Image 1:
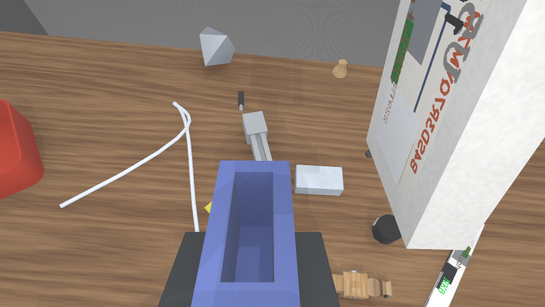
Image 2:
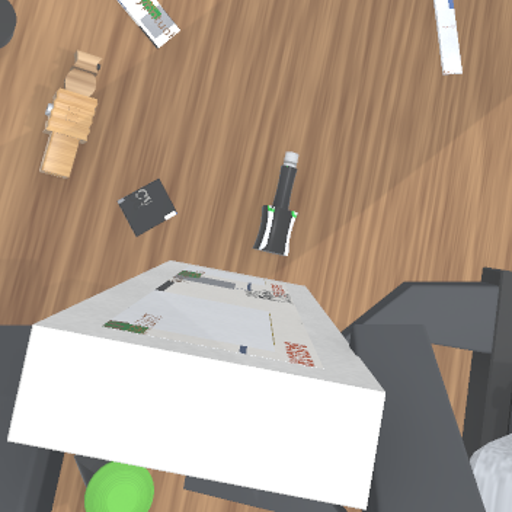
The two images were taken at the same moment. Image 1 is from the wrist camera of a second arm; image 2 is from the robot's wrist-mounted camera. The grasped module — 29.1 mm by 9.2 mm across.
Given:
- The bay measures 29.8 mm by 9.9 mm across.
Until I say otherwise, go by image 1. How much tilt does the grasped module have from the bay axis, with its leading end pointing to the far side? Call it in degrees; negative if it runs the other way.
0

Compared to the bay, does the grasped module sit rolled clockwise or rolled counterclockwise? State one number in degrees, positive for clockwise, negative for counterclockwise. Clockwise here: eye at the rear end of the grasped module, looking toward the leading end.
2

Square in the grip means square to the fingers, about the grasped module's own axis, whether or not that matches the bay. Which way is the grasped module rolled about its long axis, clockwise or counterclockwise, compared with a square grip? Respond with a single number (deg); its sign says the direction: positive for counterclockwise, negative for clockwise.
-11

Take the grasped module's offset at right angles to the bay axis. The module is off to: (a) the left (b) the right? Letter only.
b

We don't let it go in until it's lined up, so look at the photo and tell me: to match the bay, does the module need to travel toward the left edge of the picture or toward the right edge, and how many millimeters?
Toward the left edge, 29.9 mm
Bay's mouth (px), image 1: (251, 217)
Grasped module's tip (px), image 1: (405, 184)
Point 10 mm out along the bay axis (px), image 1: (249, 185)
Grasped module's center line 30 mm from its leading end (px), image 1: (469, 23)
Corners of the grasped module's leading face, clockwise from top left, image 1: (365, 140), (405, 141), (464, 250), (406, 249)
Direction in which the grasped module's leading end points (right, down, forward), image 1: [0.00, 0.78, 0.62]
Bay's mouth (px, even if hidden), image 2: (208, 428)
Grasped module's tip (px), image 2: (233, 294)
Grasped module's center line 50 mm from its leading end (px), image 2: (222, 331)
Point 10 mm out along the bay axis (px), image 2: (205, 442)
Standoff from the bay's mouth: 11.3 mm
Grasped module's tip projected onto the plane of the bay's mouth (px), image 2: (234, 290)
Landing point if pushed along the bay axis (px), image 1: (390, 221)

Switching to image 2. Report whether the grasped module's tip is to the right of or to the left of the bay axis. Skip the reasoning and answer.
Right

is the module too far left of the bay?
no
